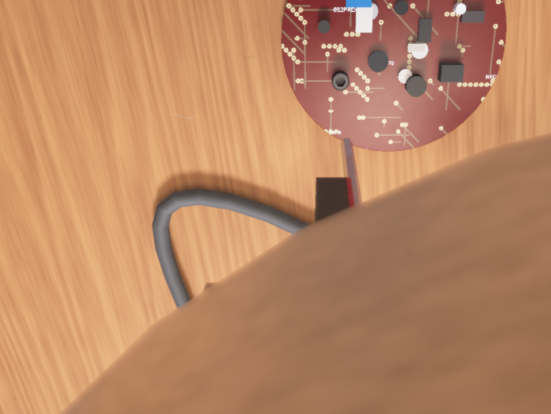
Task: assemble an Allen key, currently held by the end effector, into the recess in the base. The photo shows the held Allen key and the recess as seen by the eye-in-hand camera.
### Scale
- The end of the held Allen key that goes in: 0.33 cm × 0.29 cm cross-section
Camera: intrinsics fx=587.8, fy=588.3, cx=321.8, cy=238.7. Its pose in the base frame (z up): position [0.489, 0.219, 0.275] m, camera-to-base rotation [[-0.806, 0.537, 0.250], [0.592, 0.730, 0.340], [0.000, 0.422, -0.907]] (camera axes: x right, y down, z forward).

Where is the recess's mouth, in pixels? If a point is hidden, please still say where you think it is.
(340, 81)
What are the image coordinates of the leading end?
(346, 143)
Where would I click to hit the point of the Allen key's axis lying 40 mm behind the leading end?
(353, 194)
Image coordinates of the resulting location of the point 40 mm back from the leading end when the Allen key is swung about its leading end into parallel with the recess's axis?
(353, 194)
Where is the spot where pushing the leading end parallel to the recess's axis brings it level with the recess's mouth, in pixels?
(340, 96)
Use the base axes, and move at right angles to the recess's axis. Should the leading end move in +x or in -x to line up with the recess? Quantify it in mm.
-x, 3.3 mm
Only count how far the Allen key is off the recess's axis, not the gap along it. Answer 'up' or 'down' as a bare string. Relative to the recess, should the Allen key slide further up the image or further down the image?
up
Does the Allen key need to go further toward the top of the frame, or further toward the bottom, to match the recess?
Further toward the top
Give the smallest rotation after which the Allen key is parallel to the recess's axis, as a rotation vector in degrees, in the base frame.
[0, 0, 0]
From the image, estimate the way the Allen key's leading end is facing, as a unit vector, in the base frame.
[0.00, 0.00, -1.00]
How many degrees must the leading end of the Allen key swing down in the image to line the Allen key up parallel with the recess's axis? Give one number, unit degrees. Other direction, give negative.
0
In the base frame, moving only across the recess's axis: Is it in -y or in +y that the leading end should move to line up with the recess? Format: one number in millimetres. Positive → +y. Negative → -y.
-4.3
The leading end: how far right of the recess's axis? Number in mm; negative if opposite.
-0.1
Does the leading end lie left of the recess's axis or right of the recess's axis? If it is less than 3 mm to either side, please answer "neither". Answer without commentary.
neither
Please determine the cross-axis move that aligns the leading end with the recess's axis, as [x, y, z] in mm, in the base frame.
[-3.3, -4.3, 0.0]
